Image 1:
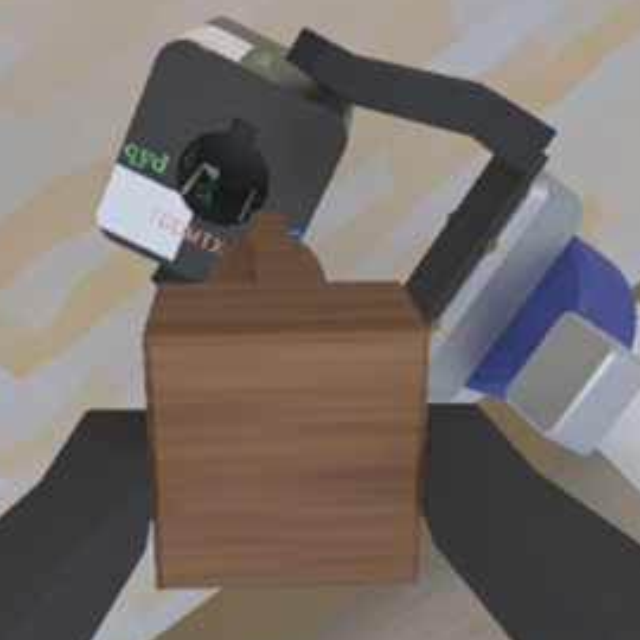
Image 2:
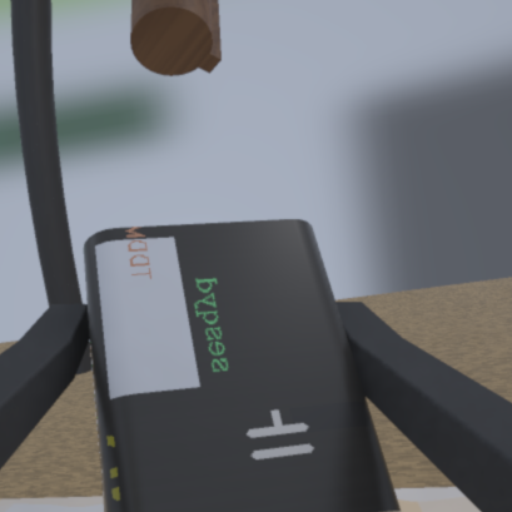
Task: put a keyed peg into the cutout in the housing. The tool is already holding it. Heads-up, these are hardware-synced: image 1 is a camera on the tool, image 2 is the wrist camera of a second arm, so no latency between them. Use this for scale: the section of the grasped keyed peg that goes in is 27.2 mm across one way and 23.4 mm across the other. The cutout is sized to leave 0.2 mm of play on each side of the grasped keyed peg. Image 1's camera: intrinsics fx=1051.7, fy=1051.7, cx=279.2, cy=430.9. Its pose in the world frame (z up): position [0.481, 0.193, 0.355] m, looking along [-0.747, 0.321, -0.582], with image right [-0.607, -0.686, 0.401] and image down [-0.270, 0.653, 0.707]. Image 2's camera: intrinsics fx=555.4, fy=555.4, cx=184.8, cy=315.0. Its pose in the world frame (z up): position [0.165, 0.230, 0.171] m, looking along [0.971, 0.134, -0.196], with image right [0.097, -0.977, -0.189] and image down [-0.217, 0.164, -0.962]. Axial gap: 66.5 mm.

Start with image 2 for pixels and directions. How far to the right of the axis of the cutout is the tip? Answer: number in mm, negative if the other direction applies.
6.6
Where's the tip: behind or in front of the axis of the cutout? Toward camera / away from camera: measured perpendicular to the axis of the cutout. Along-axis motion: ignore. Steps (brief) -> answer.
Image 2: tip at (171, 43), cutout at (193, 279)
Image 1: tip at (267, 290), cutout at (222, 179)
Let g be the gap along the axis, d the offset away from image 2's camera, and s the offset to the right in image 2
s ≈ 6.6 mm
In image 2 it looks 66.9 mm out along the axis: 0.87 g - 0.5 d + 0.01 s = 66.9
In image 1 it looks 18.9 mm across the axis (right is positive): -0.99 d + 0.1 s = 18.9
Solving: g = 66.2 mm, d = -18.4 mm
Answer: In front
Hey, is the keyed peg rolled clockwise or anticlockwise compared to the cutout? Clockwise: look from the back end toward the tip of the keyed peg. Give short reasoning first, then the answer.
Across its tip, its midline runs from (128, 21) to (210, 64)
Matched to the cutout, that would run from (123, 39) to (218, 48)
So it's rolled about 25° anticlockwise
Answer: Anticlockwise
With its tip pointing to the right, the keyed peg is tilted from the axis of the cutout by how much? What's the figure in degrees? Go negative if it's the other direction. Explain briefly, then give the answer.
Tip at (171, 43)
10 mm back along its center line: (171, 18)
If it were straight, that would be at (166, 21)
The difference has a component of 5.0 px to the right
At about 3.44 px/mm, that's 5.0 / 3.44 = 1.5 mm
Its back end leans asin(1.5 / 10) = 9° that way, so its tip points to the left
Answer: -9
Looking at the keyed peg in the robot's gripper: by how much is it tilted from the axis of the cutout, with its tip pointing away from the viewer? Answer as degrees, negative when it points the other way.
3
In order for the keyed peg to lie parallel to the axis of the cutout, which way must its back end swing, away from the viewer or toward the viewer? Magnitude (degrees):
Away, 3°
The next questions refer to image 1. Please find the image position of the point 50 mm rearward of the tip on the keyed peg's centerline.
(276, 369)
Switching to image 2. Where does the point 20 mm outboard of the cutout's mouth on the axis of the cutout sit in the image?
(181, 218)
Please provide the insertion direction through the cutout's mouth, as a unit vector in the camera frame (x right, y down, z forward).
[0.15, 0.88, -0.44]
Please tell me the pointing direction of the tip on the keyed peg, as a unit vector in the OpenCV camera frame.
[0.01, 0.92, -0.39]
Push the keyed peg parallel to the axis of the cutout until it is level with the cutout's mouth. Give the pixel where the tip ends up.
(212, 235)
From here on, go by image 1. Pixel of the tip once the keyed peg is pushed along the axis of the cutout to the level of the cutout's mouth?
(295, 207)
